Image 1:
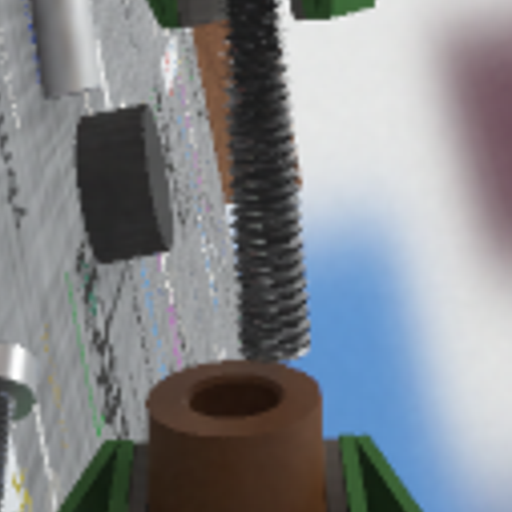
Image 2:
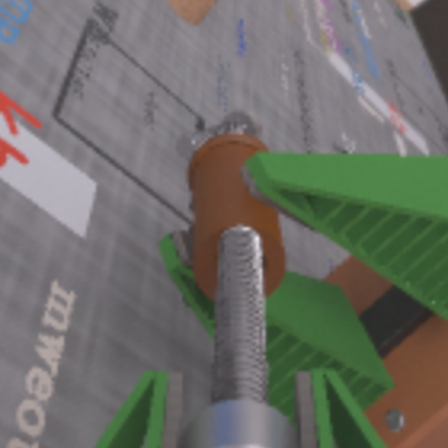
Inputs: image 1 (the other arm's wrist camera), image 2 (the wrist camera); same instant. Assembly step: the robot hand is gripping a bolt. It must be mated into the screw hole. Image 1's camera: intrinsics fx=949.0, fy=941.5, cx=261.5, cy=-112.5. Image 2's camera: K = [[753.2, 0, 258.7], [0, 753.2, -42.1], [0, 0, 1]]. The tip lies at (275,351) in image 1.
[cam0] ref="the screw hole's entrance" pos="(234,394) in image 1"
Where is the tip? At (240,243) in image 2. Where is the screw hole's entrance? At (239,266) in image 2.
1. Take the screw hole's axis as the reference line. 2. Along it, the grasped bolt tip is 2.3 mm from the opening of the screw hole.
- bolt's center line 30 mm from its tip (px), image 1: (256,66)
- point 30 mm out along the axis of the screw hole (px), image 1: (225,94)
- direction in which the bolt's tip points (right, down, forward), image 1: [0.07, 0.99, -0.14]
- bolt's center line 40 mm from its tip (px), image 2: (239,429)
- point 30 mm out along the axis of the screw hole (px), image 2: (250,395)
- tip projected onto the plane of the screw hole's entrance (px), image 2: (239,236)
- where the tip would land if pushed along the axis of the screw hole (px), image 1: (276,373)
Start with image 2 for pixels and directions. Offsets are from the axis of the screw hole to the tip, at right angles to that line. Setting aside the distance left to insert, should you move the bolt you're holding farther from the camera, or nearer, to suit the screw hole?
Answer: Farther
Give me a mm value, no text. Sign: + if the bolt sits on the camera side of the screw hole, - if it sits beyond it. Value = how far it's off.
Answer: 6.4
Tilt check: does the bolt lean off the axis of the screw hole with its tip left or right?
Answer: right
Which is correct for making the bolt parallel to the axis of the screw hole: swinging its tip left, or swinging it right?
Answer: left
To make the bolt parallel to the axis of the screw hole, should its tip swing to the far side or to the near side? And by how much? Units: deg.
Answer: near side, 1°
